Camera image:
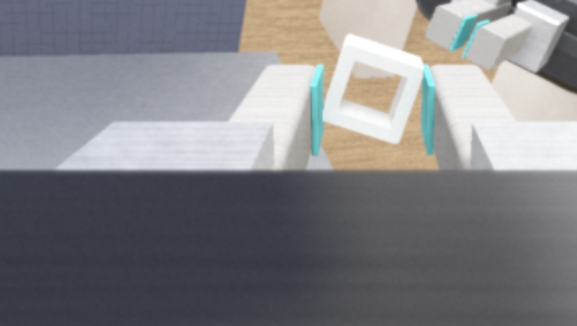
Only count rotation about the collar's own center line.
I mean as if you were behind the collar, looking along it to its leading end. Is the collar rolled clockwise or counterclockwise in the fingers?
Clockwise
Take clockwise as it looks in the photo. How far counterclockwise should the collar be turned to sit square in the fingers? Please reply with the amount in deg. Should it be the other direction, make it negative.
+19
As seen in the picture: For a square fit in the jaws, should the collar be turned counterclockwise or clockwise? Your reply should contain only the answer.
Counterclockwise
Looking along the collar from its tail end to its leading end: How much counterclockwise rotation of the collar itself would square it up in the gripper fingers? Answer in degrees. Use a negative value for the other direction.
+19
